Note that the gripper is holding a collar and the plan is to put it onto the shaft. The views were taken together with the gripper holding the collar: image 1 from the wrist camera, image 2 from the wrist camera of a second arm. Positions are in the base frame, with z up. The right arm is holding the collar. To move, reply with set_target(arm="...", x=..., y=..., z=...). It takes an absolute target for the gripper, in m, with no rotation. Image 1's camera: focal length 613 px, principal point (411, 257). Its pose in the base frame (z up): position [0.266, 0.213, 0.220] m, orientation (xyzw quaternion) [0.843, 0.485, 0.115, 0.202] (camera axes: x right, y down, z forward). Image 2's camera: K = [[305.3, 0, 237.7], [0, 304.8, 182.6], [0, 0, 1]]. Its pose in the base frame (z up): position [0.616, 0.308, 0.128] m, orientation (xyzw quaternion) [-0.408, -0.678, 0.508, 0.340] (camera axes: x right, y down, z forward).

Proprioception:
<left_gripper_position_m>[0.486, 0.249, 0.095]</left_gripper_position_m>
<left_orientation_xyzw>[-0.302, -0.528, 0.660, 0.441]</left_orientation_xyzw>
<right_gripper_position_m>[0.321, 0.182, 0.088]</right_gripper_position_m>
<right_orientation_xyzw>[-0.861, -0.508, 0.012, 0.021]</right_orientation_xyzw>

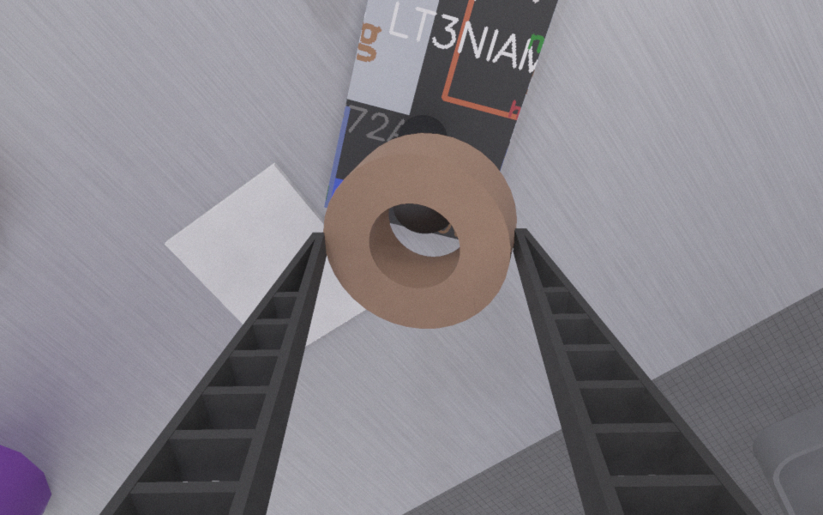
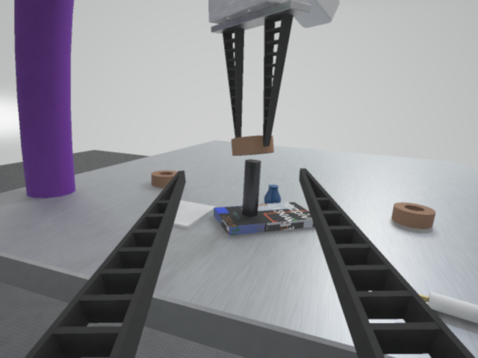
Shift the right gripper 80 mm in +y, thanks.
set_target(arm="right", x=0.321, y=0.262, z=0.088)
